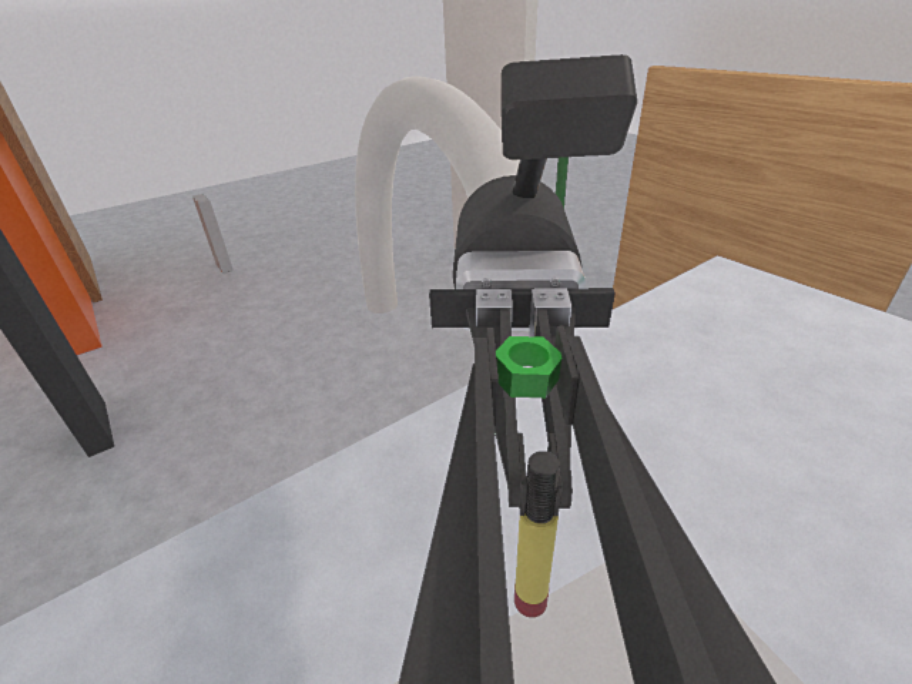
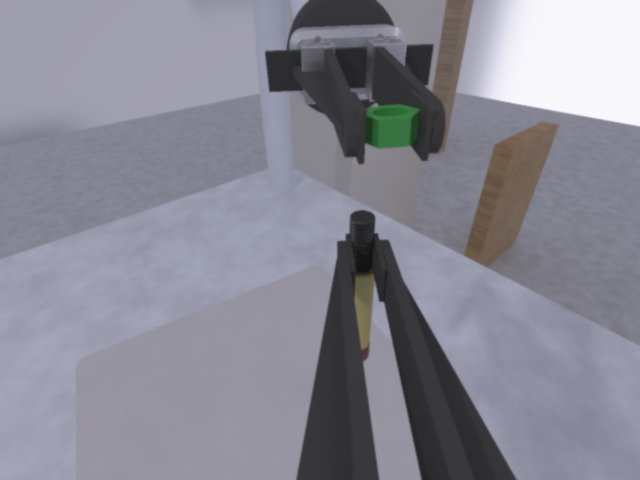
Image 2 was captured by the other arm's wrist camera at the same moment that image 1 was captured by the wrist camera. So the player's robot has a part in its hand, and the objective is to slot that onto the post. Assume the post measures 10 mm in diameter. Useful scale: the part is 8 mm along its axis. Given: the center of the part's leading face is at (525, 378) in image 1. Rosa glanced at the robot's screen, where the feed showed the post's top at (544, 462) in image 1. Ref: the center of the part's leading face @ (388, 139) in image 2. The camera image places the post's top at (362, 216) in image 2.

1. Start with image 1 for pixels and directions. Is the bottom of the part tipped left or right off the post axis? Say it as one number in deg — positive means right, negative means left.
-2.7

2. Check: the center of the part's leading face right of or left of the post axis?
Left

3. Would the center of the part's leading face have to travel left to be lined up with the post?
No

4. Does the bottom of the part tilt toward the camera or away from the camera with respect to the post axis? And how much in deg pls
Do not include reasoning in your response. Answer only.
Away, 1.5°

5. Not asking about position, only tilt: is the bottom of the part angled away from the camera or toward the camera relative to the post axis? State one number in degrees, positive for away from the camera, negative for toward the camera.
1.5

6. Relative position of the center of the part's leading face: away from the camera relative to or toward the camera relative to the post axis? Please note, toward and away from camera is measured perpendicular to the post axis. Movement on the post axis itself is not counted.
Away

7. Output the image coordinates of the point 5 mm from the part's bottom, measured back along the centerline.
(527, 364)

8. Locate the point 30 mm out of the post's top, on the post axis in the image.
(551, 386)

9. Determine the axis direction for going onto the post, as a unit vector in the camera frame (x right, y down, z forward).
[0.04, 0.82, 0.57]

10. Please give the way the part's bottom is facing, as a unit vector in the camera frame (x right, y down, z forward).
[-0.01, 0.80, 0.60]

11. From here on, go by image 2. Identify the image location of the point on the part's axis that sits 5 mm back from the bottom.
(389, 123)

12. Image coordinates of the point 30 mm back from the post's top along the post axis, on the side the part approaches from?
(366, 137)

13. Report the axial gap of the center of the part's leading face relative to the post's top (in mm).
30 mm

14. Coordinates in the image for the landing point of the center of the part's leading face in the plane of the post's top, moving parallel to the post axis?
(381, 220)

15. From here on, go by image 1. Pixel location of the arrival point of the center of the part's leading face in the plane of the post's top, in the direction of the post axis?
(521, 453)
